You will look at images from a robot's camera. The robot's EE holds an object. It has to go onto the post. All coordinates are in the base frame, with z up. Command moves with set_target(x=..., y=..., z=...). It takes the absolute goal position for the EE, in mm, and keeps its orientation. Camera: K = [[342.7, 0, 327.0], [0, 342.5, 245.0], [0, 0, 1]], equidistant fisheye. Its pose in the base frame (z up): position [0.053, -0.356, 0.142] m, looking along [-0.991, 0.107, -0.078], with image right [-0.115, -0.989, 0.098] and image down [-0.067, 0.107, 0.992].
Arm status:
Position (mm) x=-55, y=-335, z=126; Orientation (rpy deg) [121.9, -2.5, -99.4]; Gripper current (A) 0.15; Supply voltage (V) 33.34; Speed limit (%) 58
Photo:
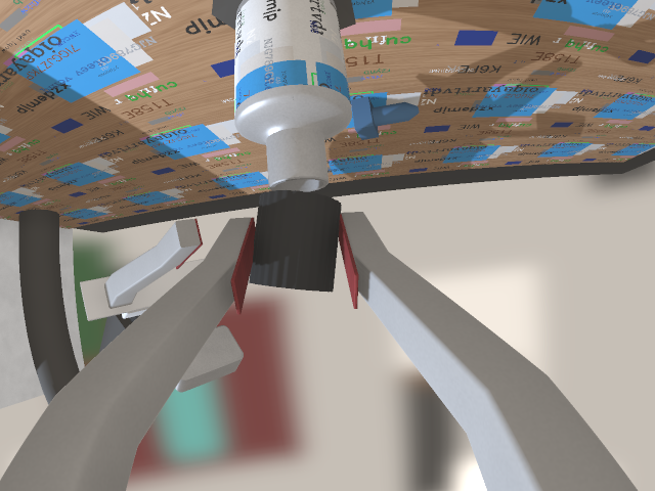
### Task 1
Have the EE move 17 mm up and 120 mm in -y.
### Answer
set_target(x=-55, y=-455, z=143)
